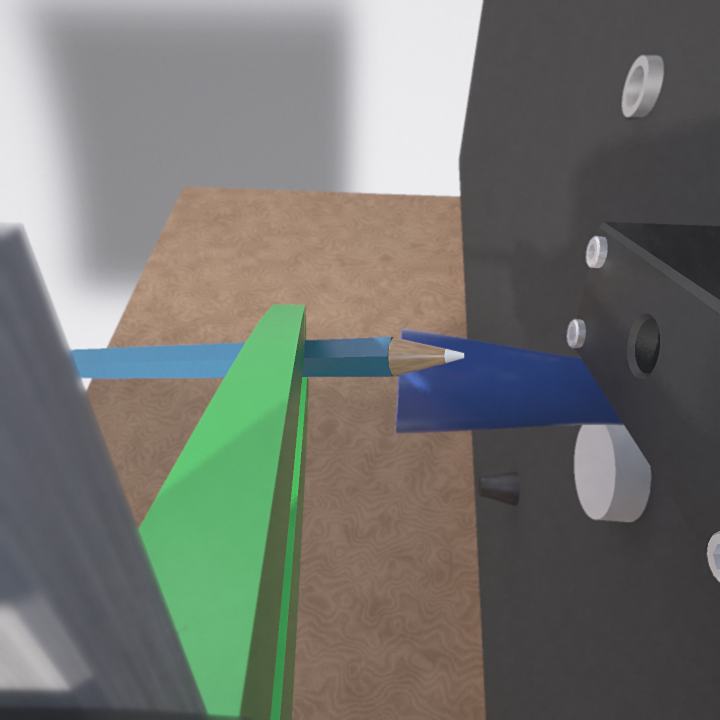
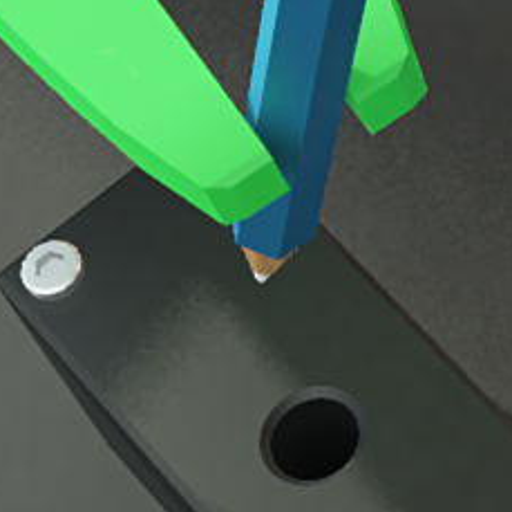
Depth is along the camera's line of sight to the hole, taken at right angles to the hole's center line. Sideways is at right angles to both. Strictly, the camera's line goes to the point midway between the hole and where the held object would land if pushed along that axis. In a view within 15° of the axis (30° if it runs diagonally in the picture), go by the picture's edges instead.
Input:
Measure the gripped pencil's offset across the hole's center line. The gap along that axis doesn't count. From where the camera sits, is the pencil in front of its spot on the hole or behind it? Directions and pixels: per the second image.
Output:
behind
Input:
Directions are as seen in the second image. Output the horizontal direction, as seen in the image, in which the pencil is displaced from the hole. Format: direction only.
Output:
right
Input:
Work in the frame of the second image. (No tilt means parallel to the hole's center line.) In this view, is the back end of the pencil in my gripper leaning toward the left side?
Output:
No
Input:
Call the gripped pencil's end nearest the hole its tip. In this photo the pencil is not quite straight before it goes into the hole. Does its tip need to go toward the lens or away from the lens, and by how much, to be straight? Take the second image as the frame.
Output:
Toward the lens, 12°
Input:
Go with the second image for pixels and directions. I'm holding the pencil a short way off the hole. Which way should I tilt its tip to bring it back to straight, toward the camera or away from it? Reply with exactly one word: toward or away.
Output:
toward
